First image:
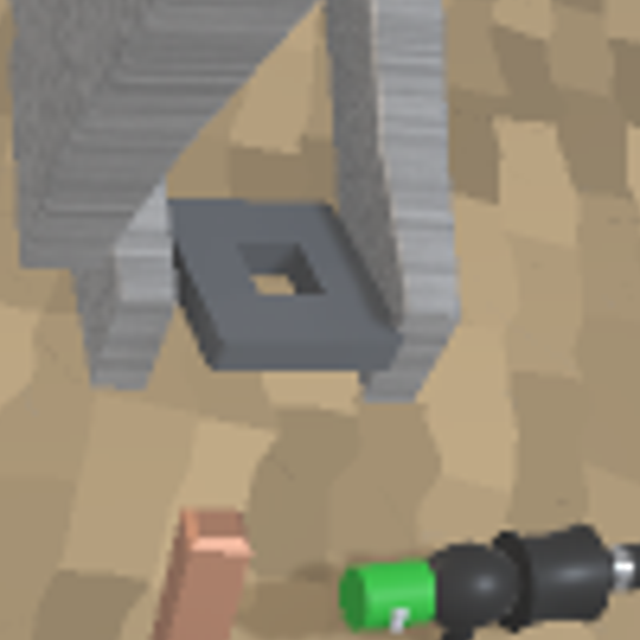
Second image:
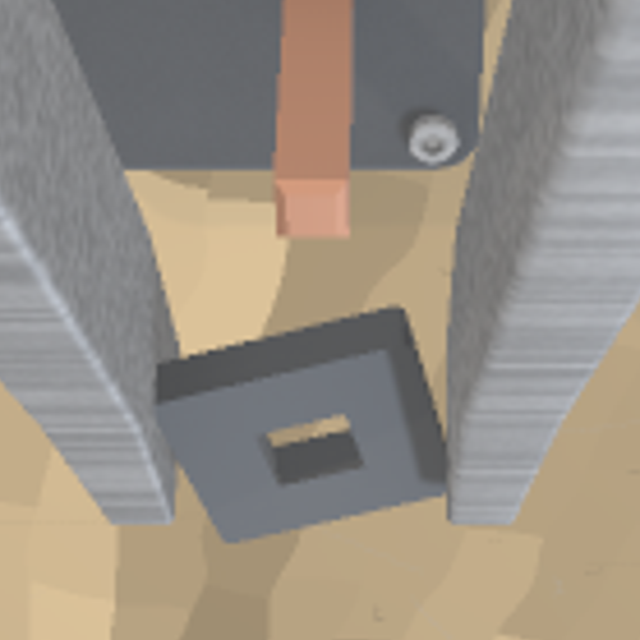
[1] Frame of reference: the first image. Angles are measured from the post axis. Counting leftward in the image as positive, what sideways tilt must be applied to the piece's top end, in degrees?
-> 9.2°
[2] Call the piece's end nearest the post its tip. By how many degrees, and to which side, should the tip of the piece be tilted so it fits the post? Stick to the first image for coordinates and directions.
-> 9.2° to the right
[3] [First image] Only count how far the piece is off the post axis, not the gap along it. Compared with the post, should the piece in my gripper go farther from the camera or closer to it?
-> It should go closer to the camera.
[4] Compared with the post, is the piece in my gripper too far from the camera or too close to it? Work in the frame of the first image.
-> It's too far from the camera.
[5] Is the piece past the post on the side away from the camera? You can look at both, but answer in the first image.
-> Yes
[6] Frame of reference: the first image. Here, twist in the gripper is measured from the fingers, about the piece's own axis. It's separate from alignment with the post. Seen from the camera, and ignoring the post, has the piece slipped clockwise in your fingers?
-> No
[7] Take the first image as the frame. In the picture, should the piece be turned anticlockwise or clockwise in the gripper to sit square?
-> clockwise
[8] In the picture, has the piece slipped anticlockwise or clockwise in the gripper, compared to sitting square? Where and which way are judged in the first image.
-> anticlockwise
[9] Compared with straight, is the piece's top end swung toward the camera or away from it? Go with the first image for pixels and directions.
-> The top end is swung toward the camera.
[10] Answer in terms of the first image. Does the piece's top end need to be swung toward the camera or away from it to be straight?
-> The top end needs to be swung away from the camera.
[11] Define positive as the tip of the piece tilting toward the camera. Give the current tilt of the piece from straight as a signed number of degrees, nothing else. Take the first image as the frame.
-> -4.5
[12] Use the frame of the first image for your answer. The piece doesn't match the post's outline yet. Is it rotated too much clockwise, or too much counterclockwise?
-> It's rotated too much counterclockwise.
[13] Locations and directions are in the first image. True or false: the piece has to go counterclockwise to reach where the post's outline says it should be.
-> False.
